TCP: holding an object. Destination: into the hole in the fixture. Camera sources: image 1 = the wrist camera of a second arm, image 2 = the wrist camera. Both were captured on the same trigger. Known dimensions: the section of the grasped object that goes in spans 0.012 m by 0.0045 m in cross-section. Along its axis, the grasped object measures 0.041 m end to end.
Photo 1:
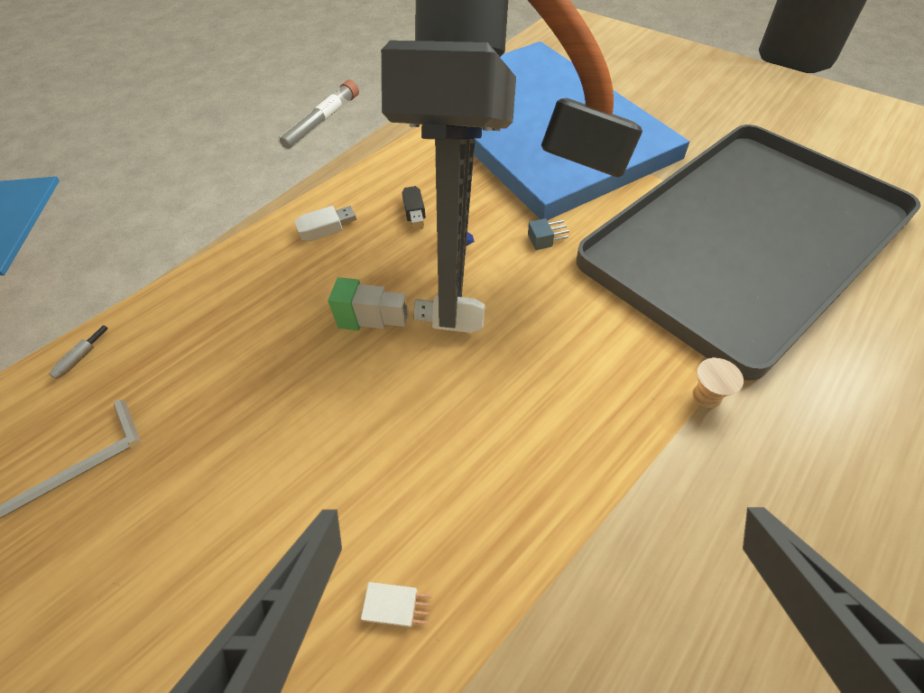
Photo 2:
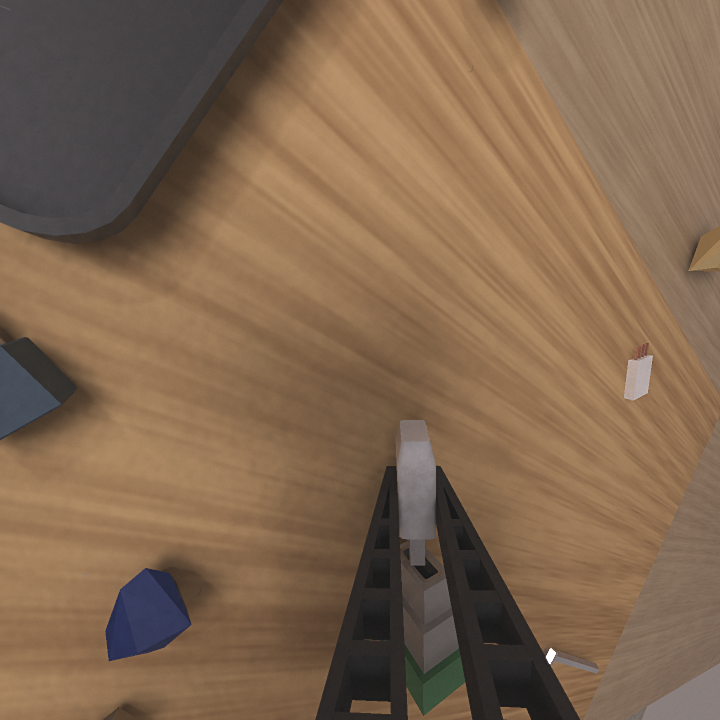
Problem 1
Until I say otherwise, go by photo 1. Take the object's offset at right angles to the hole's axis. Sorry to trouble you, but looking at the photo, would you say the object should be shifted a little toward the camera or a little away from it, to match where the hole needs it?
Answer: toward
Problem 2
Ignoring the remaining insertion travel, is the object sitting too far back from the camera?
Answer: Yes.
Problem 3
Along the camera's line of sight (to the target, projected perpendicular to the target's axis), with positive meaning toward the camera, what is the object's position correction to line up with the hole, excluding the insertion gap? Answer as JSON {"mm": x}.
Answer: {"mm": 0.6}
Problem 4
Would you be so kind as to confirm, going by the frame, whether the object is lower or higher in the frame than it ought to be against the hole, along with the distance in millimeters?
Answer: Higher, 1.5 mm
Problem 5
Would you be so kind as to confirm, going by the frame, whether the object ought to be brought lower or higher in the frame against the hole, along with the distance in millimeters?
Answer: Lower, 1.5 mm
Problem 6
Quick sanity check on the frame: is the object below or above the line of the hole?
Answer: Above
